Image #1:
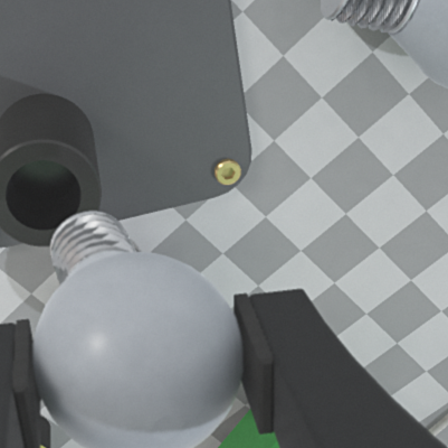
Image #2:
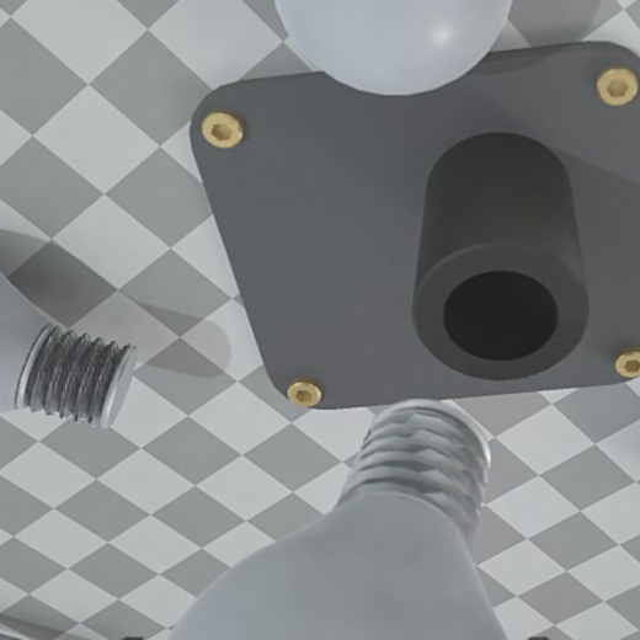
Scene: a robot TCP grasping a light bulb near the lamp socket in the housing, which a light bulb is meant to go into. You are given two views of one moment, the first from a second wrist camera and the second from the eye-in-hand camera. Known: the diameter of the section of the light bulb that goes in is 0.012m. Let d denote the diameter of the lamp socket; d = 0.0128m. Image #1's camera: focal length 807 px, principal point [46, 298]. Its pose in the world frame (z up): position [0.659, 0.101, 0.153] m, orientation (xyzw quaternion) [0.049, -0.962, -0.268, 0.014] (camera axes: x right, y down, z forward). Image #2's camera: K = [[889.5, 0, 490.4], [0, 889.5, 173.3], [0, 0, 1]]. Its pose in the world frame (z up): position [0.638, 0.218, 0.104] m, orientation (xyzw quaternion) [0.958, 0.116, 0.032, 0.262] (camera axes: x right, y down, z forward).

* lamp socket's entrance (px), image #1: [43, 196]
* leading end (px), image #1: [87, 244]
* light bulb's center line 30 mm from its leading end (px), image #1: [143, 372]
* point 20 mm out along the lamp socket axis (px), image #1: [42, 251]
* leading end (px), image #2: [429, 446]
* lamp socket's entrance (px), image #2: [500, 317]
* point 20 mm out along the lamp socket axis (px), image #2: [502, 459]
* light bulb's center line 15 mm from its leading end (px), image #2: [385, 582]
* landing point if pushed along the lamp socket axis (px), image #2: [439, 314]
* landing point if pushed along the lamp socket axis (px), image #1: [82, 193]

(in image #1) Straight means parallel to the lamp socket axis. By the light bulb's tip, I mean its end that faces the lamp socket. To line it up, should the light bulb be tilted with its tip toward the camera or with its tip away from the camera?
Tilt it 4° with its tip away from the camera.

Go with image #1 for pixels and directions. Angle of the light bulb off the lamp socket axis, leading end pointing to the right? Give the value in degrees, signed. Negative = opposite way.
-10

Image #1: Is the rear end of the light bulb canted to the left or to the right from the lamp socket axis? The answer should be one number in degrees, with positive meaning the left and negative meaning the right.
-10
